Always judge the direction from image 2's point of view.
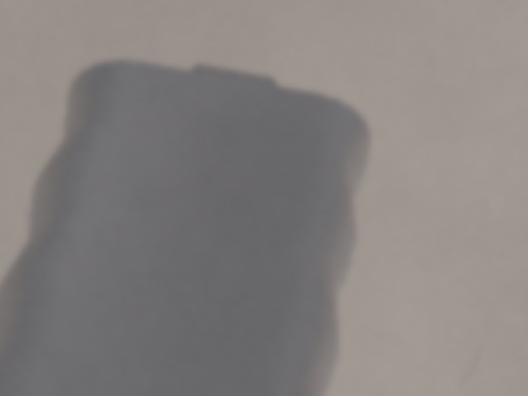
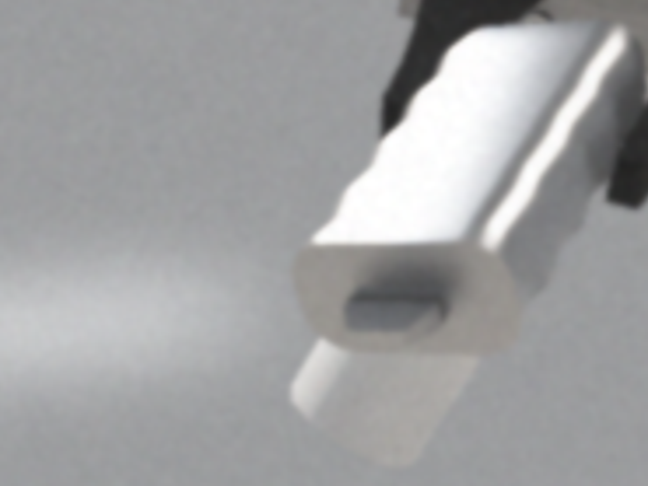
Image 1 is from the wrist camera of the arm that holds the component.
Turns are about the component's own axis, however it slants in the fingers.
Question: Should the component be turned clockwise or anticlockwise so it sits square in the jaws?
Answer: Clockwise
